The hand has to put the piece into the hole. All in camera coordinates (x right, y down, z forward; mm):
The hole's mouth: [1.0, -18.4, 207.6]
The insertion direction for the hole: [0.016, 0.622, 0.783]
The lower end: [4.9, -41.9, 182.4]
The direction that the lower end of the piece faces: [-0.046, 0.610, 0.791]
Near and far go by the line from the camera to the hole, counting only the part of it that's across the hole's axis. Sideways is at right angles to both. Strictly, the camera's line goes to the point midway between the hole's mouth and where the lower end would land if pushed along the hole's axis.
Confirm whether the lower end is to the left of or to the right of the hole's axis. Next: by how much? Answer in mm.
right, 4.3 mm

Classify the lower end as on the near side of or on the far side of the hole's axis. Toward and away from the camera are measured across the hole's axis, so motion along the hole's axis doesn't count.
far side

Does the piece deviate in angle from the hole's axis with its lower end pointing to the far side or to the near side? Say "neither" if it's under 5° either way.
neither

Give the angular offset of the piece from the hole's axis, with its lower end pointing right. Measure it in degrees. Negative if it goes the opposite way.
-4
